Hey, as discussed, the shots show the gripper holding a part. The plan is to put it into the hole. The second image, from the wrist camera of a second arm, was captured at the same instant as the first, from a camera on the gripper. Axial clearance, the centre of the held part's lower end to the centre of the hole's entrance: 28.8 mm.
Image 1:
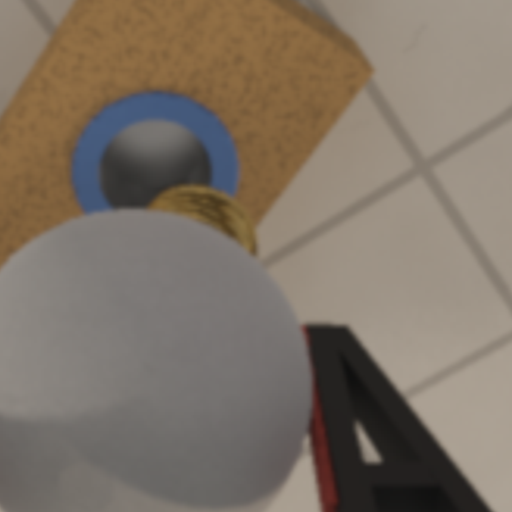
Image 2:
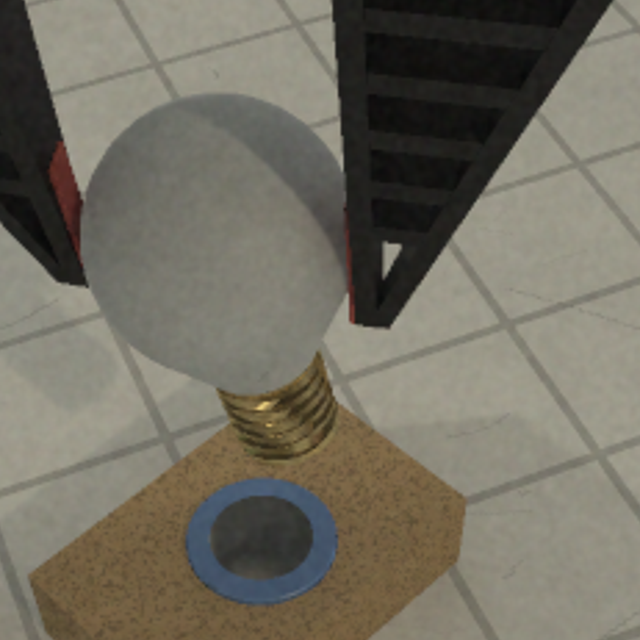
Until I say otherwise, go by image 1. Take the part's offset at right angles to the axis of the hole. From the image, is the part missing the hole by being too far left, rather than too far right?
No
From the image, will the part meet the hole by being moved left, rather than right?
Yes
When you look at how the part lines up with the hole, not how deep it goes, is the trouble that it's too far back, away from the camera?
No
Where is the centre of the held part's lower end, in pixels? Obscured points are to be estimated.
(198, 240)
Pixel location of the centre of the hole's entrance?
(155, 174)
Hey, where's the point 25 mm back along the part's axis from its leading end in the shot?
(160, 325)
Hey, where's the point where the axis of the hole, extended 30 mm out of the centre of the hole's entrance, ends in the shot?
(159, 254)
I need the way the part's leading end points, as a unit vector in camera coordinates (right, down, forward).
[0.26, -0.38, 0.89]
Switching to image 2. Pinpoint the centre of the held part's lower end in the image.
(289, 428)
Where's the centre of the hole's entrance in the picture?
(261, 536)
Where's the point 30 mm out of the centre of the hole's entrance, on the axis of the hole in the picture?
(253, 425)
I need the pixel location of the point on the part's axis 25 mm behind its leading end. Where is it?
(246, 313)
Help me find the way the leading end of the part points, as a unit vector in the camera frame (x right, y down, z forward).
[0.27, 0.58, 0.77]
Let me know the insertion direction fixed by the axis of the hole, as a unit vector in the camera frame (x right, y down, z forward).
[0.05, 0.56, 0.83]
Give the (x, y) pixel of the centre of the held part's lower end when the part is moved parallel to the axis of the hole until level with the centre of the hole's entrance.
(293, 534)
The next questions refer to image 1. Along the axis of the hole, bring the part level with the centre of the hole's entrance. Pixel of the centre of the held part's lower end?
(189, 165)
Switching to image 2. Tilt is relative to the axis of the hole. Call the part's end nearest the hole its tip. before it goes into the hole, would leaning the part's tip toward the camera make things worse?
yes
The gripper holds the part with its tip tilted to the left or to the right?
The tip is tilted to the right.
